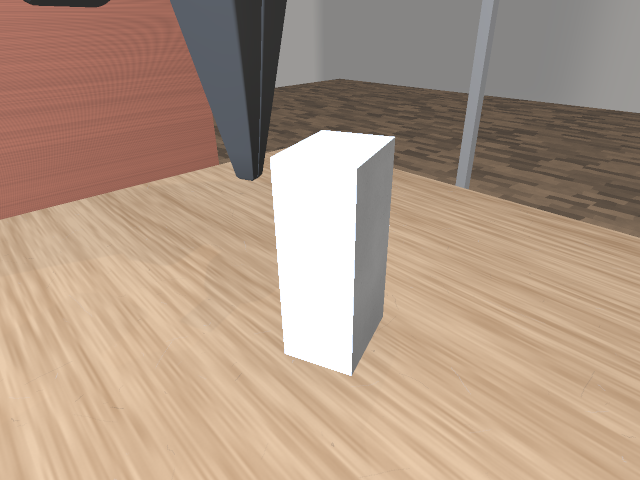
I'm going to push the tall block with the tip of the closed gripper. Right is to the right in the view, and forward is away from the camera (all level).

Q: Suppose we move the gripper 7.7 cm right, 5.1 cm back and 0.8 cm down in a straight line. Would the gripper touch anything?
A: Yes.
